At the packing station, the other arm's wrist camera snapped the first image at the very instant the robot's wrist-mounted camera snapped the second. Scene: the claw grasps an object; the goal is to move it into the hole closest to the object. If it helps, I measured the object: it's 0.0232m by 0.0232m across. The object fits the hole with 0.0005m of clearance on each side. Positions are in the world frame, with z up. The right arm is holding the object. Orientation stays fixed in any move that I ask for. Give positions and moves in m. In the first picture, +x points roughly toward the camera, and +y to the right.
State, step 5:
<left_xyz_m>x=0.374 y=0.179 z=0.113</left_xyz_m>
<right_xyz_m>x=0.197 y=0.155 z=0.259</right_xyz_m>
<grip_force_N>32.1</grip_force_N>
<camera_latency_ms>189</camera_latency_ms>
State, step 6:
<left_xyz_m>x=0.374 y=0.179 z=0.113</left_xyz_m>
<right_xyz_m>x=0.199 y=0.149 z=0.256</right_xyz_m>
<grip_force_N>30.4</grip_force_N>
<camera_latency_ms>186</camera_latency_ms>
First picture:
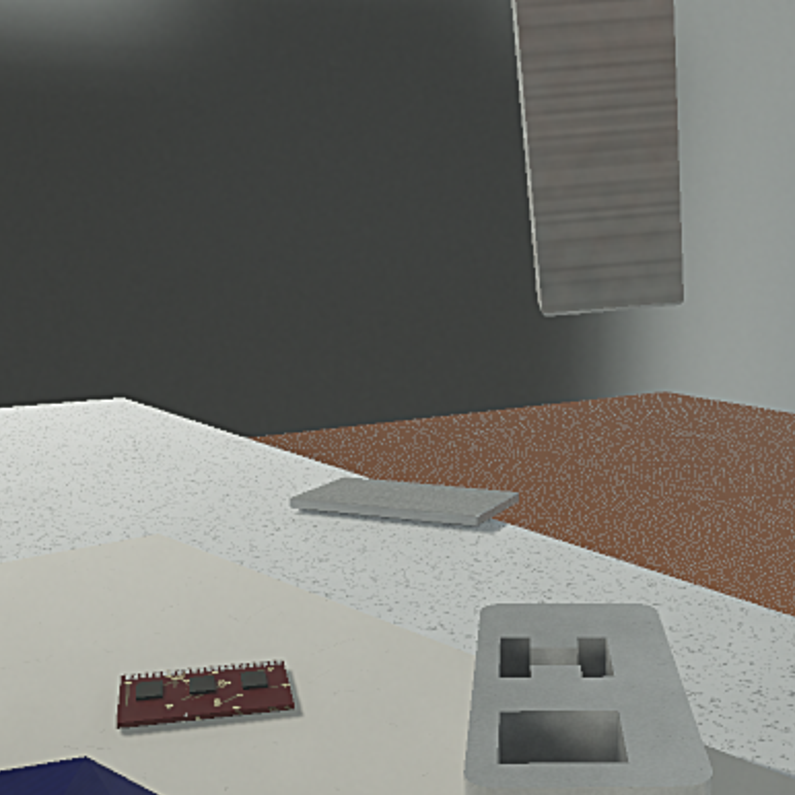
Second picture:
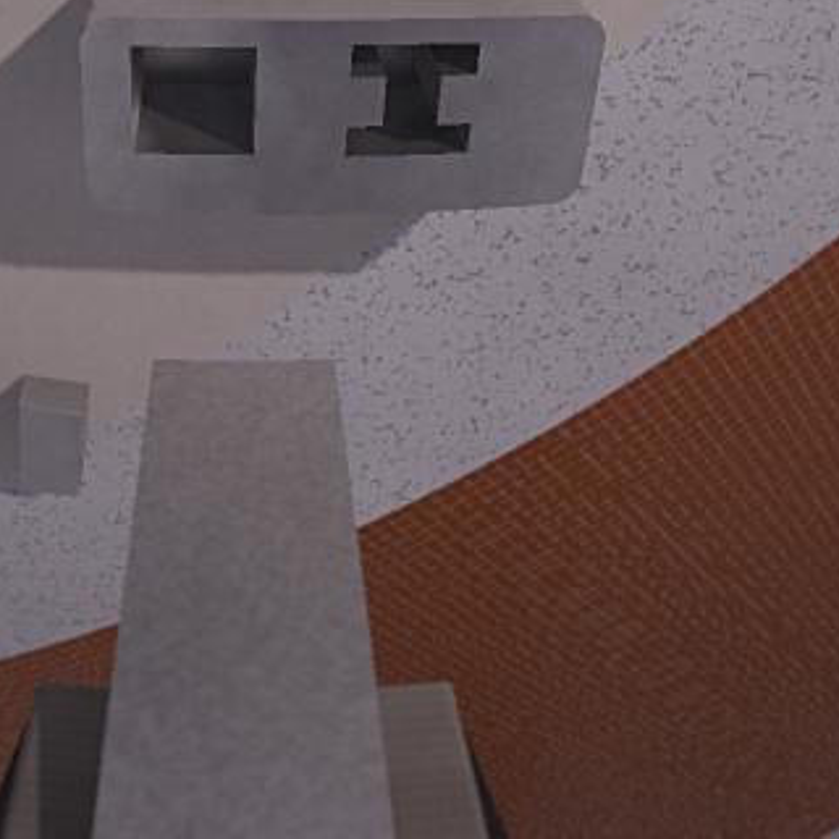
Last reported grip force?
30.4 N
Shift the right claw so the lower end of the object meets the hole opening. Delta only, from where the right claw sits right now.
x=0.010 y=-0.006 z=-0.078
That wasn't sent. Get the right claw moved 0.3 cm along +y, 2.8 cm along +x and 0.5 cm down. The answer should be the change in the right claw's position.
x=0.028 y=0.003 z=-0.005
